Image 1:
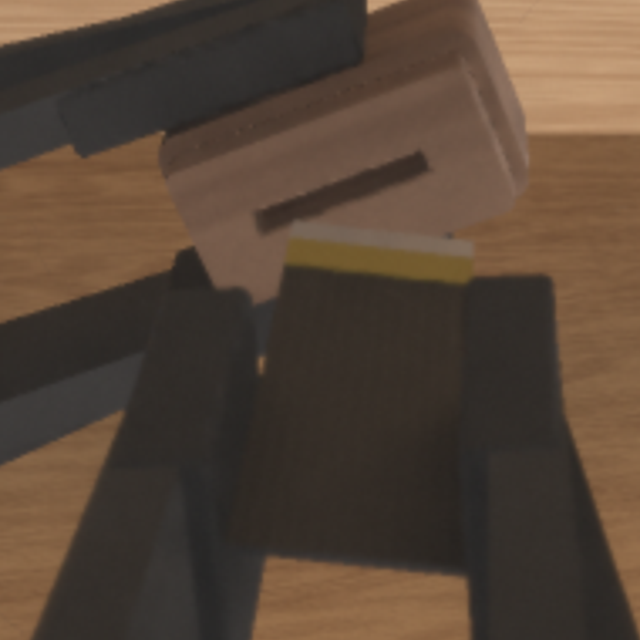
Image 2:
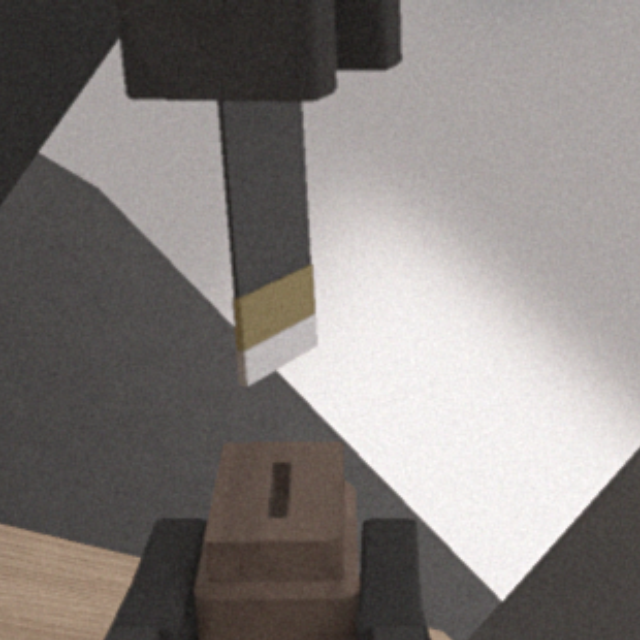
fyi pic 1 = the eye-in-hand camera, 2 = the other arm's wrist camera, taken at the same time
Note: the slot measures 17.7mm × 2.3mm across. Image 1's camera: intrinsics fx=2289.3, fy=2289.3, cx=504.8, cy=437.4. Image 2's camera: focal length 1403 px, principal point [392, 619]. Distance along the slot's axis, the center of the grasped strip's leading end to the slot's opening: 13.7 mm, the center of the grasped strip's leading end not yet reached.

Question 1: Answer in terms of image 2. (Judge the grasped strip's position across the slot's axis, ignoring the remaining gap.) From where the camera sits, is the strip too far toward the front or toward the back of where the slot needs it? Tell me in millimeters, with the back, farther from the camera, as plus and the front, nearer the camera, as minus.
+4.6 mm

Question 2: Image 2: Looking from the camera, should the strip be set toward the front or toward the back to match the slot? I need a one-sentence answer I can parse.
It should be set toward the front.

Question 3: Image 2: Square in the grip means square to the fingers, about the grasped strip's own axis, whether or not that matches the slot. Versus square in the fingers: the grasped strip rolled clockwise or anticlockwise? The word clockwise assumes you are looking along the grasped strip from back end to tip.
Clockwise

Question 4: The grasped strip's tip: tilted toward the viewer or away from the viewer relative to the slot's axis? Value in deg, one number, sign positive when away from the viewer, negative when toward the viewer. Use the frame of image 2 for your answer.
0

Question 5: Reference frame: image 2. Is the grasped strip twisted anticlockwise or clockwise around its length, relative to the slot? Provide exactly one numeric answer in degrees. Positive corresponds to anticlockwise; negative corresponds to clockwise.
-28
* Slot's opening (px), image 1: [341, 193]
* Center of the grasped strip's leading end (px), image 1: [382, 236]
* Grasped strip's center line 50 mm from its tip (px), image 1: [353, 493]
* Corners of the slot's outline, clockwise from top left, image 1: [252, 213], [421, 150], [430, 171], [262, 234]
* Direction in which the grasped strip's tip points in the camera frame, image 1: [-0.01, -0.45, 0.90]
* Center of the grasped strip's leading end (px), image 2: [280, 364]
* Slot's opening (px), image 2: [279, 487]
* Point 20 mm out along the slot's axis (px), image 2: [272, 323]
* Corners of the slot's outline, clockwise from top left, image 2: [272, 460], [291, 460], [286, 516], [266, 517]
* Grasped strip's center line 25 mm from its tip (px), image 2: [264, 143]
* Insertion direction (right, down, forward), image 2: [0.00, 0.89, 0.47]
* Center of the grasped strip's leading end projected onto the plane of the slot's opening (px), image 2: [284, 473]
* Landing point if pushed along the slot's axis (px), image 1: [386, 180]

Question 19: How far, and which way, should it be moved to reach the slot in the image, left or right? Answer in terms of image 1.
4.3 mm left

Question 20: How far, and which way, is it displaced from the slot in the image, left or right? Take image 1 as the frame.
4.3 mm right
